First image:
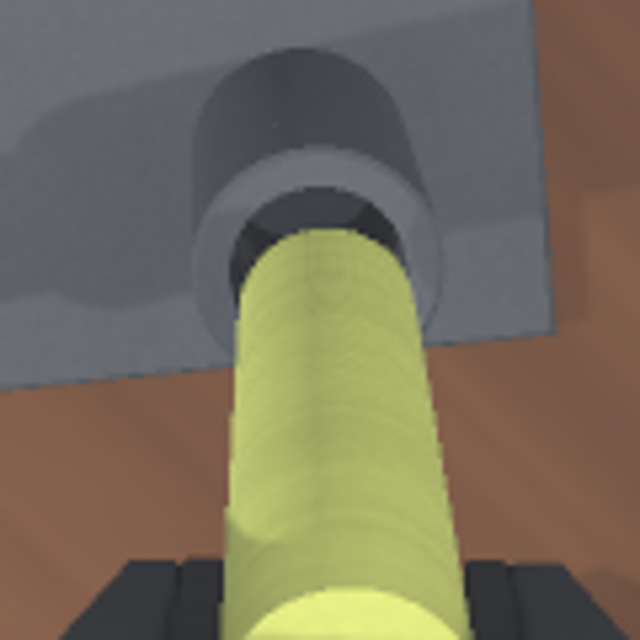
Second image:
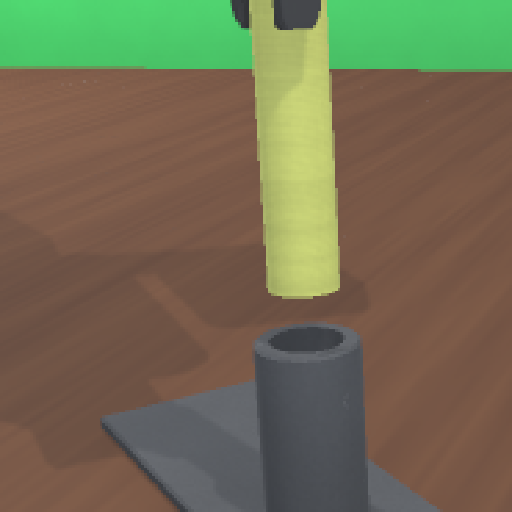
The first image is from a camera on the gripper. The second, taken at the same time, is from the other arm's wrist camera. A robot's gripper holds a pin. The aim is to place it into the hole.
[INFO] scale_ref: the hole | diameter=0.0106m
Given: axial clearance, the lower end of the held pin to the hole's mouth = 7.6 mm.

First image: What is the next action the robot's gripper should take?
It's lined up and straight, so slide it straight in.
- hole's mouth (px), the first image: (318, 272)
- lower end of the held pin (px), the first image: (327, 313)
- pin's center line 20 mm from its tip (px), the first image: (334, 437)
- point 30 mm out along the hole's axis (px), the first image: (348, 463)
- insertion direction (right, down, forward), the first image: [-0.04, -0.28, 0.96]
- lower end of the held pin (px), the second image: (304, 287)
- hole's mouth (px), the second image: (306, 339)
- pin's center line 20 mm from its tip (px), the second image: (295, 142)
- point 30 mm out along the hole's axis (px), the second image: (293, 125)
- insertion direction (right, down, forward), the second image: [0.05, 0.95, 0.31]
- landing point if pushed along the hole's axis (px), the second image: (307, 339)
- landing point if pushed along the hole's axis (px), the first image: (320, 271)
